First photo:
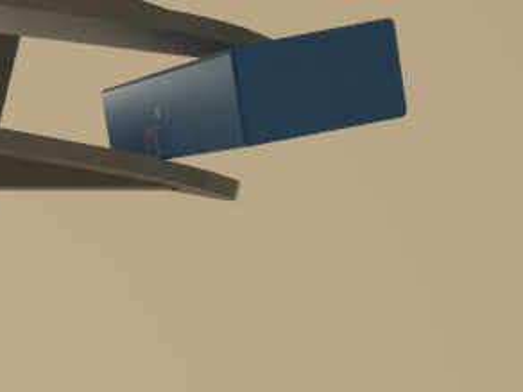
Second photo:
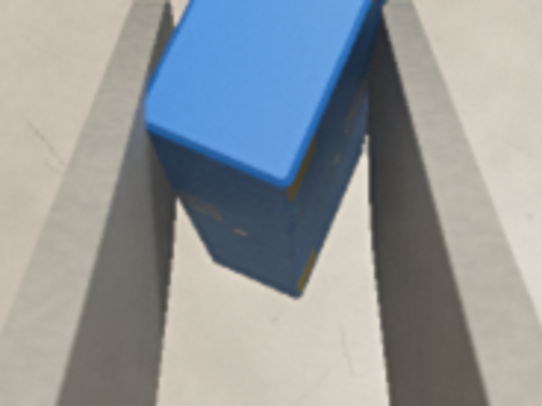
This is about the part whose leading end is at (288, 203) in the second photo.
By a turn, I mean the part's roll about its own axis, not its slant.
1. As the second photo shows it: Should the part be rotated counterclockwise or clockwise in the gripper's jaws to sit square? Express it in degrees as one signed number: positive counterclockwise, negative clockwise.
23.8
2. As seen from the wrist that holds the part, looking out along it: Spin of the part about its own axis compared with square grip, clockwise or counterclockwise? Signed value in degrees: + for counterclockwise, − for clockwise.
-23.8
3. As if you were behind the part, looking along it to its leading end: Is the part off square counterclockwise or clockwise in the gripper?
clockwise
